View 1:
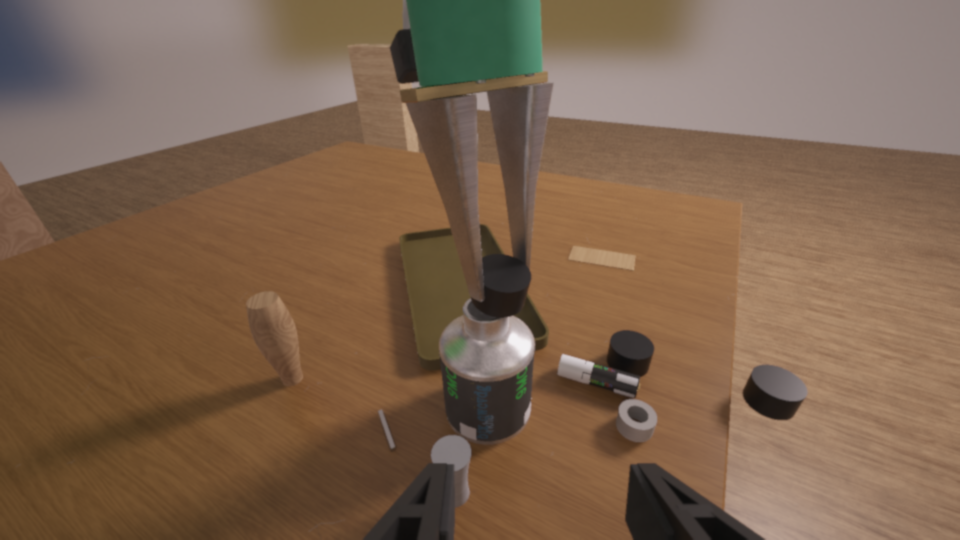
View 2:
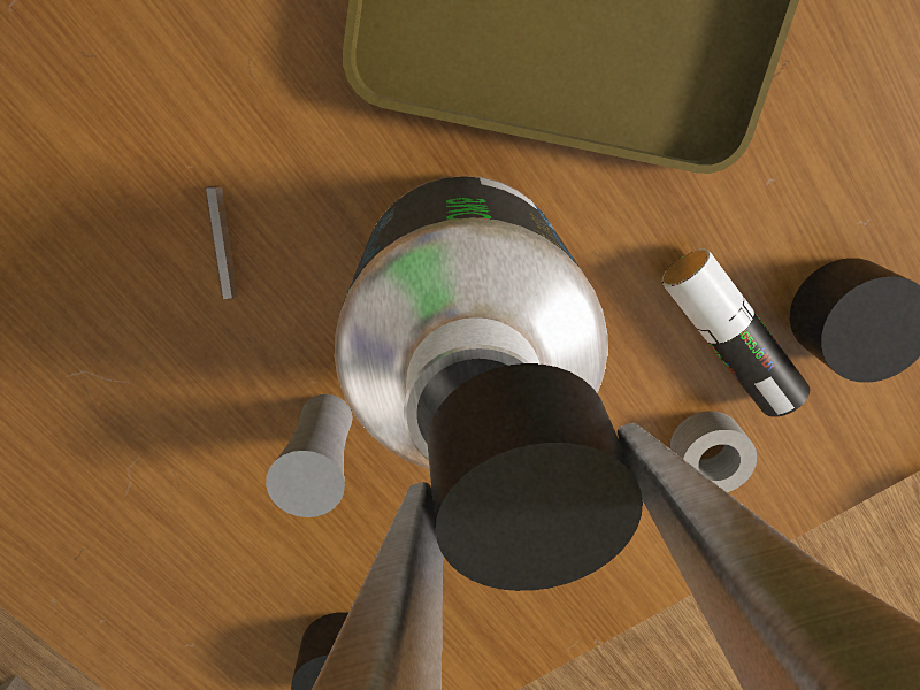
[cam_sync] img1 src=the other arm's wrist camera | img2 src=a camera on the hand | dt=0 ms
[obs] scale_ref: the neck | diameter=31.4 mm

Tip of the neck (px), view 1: (486, 307)
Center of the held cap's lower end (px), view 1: (497, 297)
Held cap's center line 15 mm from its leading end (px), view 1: (501, 281)
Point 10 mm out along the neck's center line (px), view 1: (485, 295)
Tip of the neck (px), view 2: (477, 414)
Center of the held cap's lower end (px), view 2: (517, 437)
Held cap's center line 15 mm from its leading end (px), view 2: (531, 489)
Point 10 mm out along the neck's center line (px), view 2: (480, 437)
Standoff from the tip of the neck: 6.8 mm
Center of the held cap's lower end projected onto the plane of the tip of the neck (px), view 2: (514, 421)
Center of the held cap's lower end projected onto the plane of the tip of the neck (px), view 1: (497, 305)
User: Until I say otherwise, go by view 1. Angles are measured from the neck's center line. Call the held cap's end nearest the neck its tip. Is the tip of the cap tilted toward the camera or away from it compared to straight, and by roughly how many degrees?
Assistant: Away from the camera, 8°
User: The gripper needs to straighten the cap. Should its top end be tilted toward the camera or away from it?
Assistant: away
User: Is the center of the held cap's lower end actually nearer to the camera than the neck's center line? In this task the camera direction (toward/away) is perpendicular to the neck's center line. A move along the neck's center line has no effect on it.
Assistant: No
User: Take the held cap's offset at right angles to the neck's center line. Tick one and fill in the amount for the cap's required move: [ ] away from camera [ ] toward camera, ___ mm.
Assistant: Toward camera, 1.9 mm
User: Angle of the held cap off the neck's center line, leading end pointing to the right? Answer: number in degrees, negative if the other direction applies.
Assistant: -9
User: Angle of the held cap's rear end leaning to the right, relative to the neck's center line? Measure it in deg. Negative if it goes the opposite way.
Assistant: 9
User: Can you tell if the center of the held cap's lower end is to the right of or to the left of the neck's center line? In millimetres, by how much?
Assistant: 7.8 mm right
